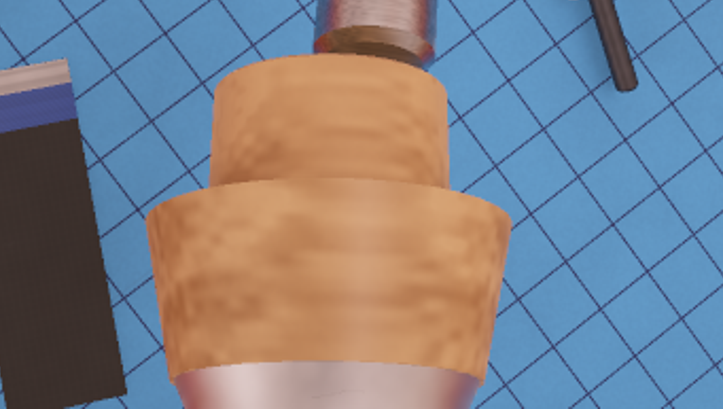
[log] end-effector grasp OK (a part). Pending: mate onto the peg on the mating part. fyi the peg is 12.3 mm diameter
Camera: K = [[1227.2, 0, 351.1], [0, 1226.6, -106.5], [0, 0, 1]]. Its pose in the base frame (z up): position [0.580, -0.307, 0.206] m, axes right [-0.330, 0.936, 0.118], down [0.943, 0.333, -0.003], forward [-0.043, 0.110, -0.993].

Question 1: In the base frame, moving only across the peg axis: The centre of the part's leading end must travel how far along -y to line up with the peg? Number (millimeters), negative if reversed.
-3.8
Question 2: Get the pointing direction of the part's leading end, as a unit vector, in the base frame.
[-0.85, -0.24, -0.47]
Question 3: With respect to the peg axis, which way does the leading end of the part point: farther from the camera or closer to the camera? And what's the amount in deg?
5 deg closer
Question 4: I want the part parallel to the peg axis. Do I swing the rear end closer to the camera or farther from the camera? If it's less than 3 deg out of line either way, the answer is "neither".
Closer
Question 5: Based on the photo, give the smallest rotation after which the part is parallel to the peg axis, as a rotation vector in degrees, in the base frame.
[3, -3, -4]
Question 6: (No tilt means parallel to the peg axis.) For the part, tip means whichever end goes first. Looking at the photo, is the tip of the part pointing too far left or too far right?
It's pointing too far left.
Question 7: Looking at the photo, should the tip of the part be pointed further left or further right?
It should be pointed further right.
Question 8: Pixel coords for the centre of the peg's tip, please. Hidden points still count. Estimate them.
(373, 64)
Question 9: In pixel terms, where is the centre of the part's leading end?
(330, 94)
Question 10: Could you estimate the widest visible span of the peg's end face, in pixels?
100
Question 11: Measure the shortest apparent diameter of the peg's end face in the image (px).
44
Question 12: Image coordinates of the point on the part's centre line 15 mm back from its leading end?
(328, 251)
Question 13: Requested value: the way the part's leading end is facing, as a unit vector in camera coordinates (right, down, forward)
[0.00, -0.88, 0.48]
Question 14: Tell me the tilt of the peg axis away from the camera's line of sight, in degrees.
64
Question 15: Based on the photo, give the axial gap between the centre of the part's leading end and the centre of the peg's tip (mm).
3.6
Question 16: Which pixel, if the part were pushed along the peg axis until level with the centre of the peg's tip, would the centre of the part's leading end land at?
(333, 60)
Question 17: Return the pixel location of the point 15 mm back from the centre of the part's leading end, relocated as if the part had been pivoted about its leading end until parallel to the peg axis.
(317, 247)
